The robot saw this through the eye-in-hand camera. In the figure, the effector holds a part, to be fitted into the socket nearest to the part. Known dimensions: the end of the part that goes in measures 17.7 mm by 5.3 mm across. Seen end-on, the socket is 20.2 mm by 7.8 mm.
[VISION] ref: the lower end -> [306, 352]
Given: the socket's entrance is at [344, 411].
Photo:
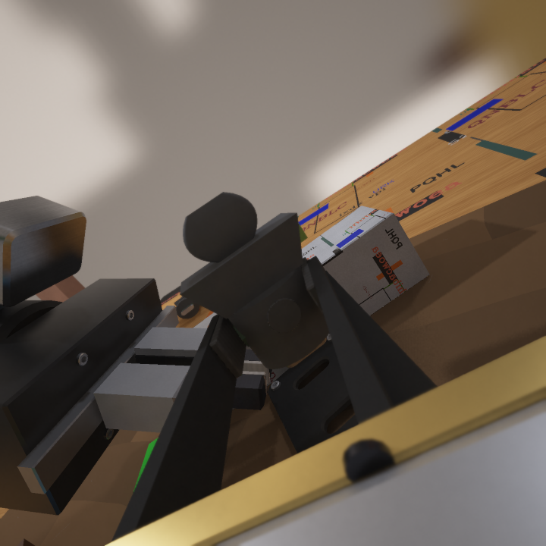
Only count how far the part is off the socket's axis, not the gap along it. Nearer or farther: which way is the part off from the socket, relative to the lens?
Nearer
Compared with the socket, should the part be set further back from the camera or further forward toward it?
Further back
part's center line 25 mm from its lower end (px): [267, 296]
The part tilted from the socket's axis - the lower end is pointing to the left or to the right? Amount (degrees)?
3.4° left
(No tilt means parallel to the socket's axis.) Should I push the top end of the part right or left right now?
Left
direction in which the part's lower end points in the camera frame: [0.54, 0.80, 0.28]
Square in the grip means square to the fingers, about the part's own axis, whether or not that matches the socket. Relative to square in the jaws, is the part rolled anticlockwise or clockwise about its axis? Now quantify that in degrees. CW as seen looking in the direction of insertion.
17.0° anticlockwise
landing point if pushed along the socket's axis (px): [351, 407]
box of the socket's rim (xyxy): [323, 391, 365, 432]
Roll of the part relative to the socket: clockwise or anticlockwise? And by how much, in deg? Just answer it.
1.2° clockwise
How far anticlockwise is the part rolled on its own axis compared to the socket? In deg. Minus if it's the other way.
-1.2
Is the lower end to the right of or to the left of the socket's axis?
right
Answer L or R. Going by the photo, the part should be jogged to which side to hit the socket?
L
